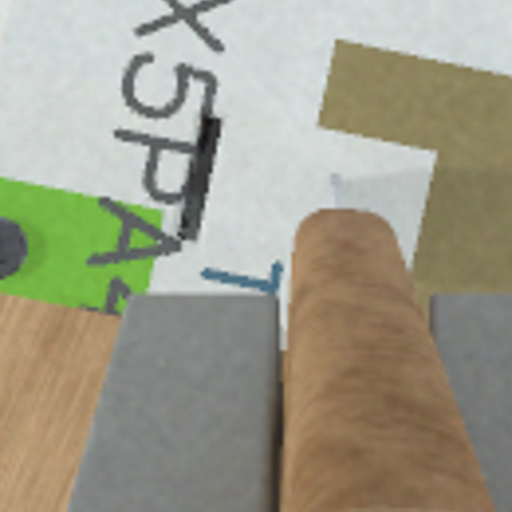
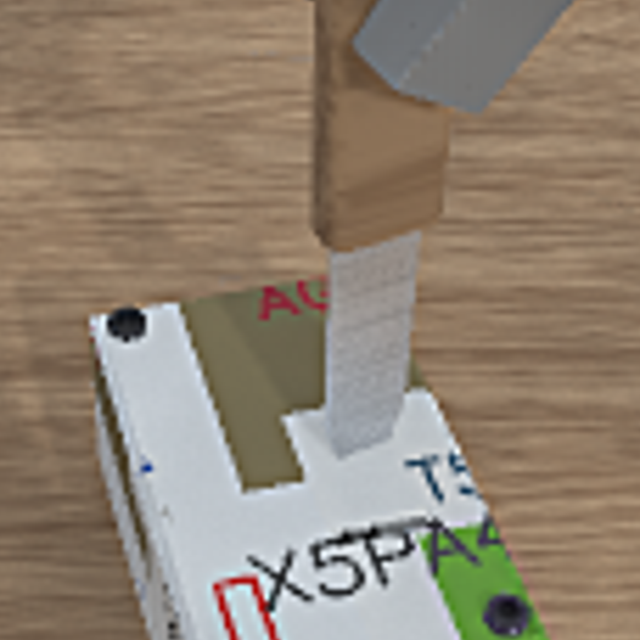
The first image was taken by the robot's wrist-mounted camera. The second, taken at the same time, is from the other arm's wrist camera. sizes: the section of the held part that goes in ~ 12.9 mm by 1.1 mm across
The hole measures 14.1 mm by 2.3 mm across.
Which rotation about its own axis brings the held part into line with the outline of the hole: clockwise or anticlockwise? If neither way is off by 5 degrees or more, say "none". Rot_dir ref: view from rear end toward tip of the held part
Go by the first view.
Clockwise
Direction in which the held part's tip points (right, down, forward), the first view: [-0.03, -0.05, 1.00]
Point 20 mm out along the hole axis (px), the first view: (189, 218)
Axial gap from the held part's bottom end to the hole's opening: 0.4 mm
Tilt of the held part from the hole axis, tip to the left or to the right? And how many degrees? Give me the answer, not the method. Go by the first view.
0 degrees
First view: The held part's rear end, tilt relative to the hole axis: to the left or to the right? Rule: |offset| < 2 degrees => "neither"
neither
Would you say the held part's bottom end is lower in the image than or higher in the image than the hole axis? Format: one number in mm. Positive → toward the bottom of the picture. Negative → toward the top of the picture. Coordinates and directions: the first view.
4.8
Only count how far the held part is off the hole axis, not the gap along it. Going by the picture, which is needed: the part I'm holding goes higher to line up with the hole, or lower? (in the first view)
higher
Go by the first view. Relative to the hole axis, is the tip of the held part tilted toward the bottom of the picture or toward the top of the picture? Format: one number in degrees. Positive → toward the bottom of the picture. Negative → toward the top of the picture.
4
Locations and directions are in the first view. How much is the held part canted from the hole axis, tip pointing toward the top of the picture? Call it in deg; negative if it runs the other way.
-4
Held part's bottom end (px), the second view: (362, 448)
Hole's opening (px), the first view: (199, 179)
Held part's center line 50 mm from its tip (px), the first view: (341, 316)
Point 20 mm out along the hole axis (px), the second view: (398, 439)
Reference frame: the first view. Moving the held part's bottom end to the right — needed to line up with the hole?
No
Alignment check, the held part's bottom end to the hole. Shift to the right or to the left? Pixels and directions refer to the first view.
Left
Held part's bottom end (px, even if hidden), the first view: (329, 222)
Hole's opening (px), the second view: (383, 527)
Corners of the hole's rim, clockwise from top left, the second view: (335, 530), (425, 511), (430, 523), (340, 543)
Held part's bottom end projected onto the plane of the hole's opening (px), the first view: (329, 221)
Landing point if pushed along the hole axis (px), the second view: (362, 450)
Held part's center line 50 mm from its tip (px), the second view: (377, 206)
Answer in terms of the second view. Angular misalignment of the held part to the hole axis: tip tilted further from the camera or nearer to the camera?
Further
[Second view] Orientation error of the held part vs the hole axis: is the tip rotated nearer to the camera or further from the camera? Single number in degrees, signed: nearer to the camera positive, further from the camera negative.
-2
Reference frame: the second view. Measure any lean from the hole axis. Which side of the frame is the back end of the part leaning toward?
Left
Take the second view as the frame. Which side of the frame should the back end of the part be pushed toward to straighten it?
Right
